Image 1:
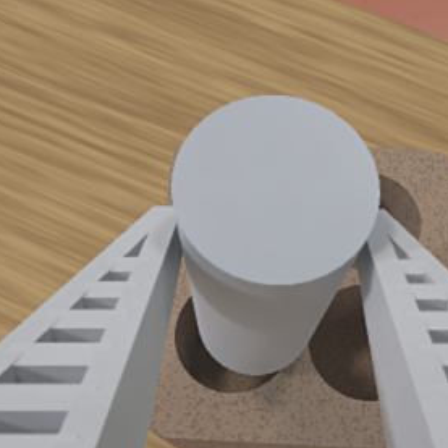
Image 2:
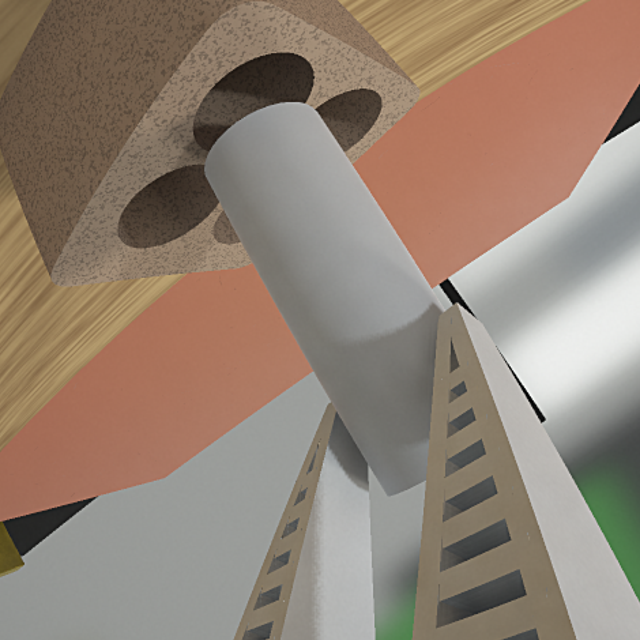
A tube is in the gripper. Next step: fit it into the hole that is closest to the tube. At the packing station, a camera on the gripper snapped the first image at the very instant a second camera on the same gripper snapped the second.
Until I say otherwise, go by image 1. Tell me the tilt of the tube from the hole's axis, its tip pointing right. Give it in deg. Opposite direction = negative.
-3
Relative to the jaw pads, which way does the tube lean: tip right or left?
Left
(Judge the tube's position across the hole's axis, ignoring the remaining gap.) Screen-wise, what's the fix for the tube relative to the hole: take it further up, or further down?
Take it further down on the screen.
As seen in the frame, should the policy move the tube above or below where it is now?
Below
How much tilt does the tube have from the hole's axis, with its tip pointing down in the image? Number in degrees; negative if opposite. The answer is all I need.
-2
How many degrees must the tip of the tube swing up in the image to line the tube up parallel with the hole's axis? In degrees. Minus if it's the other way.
-2
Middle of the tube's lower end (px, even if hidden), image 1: (256, 317)
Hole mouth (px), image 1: (234, 332)
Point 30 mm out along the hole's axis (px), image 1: (227, 296)
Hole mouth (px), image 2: (255, 105)
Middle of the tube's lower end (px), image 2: (261, 144)
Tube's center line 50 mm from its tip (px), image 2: (381, 345)
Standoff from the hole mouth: 6.3 mm
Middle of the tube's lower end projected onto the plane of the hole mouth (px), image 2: (247, 124)
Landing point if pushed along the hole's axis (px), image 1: (256, 324)
